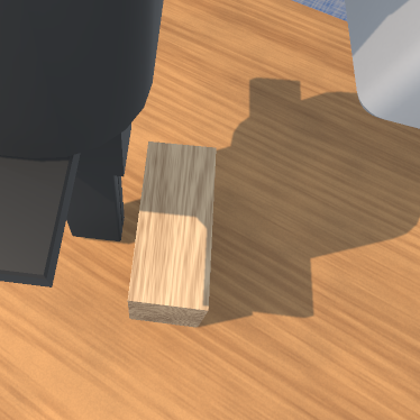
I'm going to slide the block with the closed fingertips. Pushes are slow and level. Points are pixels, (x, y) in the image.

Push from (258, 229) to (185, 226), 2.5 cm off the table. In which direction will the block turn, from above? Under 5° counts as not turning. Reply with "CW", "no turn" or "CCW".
no turn
